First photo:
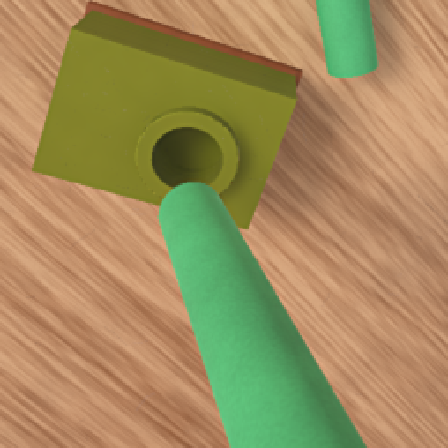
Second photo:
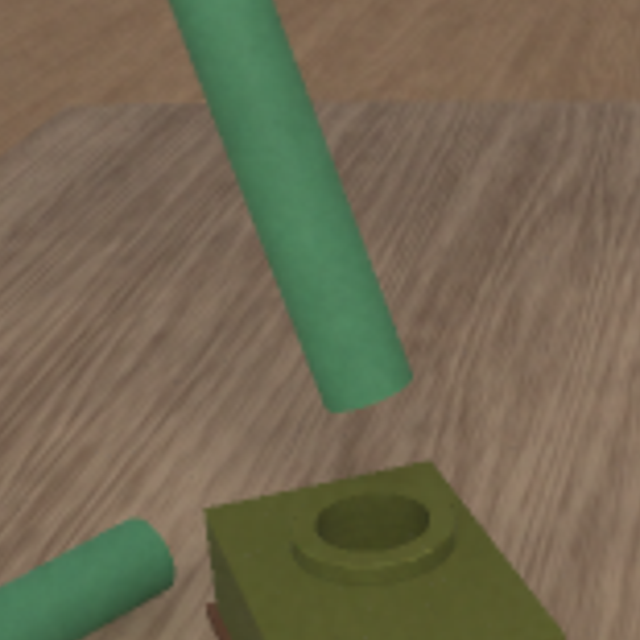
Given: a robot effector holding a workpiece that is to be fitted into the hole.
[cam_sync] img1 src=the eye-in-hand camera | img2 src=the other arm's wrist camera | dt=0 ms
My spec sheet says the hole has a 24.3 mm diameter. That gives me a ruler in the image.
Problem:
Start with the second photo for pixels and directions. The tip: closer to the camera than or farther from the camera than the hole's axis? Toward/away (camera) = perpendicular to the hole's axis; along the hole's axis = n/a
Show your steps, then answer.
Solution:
The second photo: tip at (368, 391), hole at (372, 521)
The first photo: tip at (190, 212), hole at (187, 159)
Let g be the gap along the axis, d the offset away from the second photo's camera, and s the offset to the right in the second photo
s ≈ 1.5 mm
In the second photo it looks 26.8 mm out along the axis: 0.86 g + 0.51 d = 26.8
In the first photo it looks 5.6 mm across the axis (right is positive): 0.95 d - 0.3 s = 5.6
Solving: g = 27.4 mm, d = 6.4 mm
So: Farther
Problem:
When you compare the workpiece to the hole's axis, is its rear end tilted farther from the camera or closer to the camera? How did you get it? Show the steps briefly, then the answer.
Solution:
If it were straight, the workpiece would be seen about 64° from end-on
It's seen about 74° from end-on
Its rear end leans 74 - 64 = 10° farther from the camera, so its tip points closer to the camera
So: Farther
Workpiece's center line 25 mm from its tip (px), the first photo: (205, 245)
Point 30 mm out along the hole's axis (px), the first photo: (174, 203)
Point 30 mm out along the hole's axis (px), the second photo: (361, 394)
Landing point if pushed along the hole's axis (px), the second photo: (378, 506)
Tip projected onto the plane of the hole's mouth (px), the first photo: (200, 172)
